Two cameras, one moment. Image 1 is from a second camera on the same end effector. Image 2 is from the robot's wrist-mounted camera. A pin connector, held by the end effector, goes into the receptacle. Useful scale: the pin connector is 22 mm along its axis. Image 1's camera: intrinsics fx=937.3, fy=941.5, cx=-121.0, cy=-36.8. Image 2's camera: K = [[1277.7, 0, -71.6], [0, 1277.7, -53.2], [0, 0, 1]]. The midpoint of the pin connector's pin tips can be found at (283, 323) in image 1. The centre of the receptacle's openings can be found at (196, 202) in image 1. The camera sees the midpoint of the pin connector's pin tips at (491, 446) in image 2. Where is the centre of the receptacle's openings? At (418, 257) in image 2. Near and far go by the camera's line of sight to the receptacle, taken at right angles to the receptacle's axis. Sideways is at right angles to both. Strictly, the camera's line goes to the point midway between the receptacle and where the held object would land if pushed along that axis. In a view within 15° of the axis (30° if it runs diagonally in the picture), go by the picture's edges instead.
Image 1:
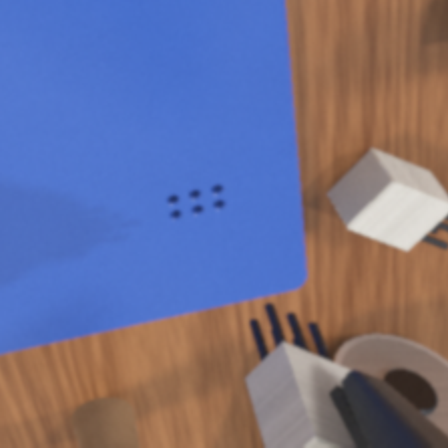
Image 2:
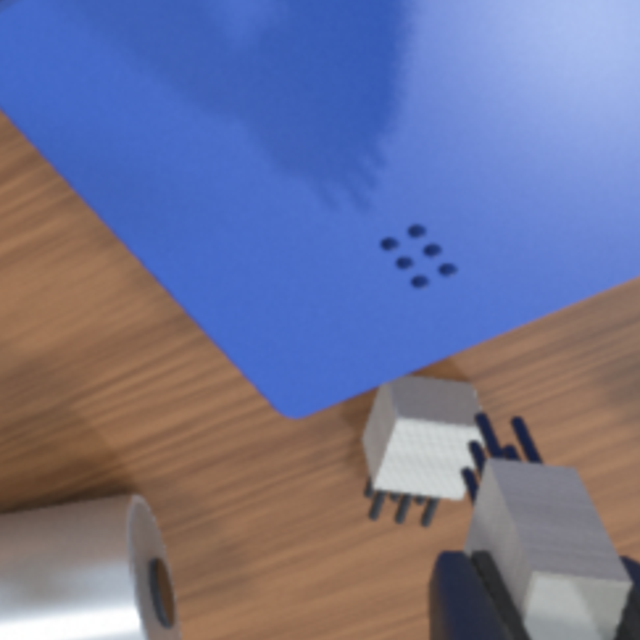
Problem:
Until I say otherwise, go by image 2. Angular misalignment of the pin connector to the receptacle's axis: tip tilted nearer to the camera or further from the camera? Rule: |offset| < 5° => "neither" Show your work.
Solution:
If it were straight, the pin connector would be seen about 51° from end-on
It's seen about 44° from end-on
Its tail end leans 51 - 44 = 7° nearer to the camera, so its tip points further from the camera
=> Further
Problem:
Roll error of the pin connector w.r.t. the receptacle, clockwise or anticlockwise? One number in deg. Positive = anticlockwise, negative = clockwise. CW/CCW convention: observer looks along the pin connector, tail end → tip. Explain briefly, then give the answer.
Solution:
Across its tip, its midline runs from (468, 444) to (514, 449)
Matched to the receptacle, that would run from (471, 456) to (511, 437)
So it's rolled about 41° clockwise
=> -41
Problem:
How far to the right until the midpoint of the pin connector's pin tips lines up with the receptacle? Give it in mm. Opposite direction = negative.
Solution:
-1.2
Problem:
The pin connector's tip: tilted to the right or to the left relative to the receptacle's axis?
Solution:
Left
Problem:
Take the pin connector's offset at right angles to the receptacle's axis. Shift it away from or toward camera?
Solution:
Toward
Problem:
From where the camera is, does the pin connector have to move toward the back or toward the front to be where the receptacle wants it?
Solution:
front
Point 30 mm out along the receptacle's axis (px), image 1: (269, 371)
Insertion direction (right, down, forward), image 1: [-0.04, -0.52, 0.85]
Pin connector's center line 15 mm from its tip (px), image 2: (541, 566)
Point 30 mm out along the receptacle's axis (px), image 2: (487, 474)
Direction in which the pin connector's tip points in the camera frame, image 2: [0.11, -0.36, 0.93]
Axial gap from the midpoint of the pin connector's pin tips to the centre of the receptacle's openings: 23.7 mm
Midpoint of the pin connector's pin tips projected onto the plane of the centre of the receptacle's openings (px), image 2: (437, 280)
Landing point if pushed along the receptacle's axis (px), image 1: (223, 196)
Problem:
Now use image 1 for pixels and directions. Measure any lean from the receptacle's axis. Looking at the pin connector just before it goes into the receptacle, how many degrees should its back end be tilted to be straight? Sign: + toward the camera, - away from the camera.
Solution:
-6°
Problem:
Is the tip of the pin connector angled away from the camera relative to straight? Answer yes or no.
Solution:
yes
